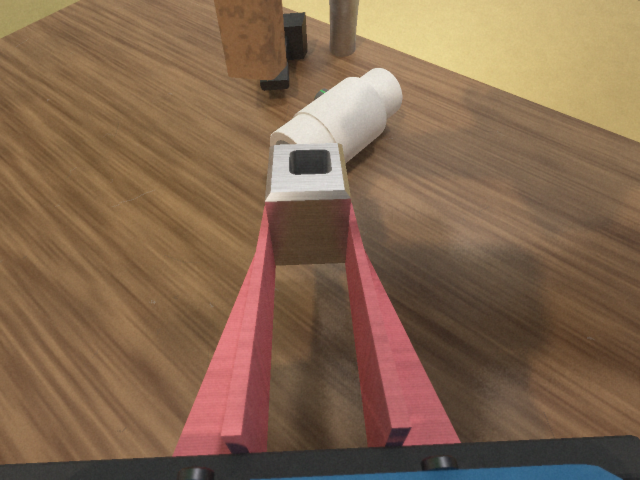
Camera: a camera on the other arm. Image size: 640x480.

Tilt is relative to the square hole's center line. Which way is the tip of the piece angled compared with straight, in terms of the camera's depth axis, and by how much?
Toward the camera, 3°
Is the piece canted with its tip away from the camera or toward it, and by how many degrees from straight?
Tip toward the camera, 3°
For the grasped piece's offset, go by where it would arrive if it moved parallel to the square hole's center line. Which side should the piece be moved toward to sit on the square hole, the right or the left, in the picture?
right
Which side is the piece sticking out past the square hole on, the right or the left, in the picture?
left
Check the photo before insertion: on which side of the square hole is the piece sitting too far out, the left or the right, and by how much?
The left, 11 mm
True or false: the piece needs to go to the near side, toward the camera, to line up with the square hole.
False
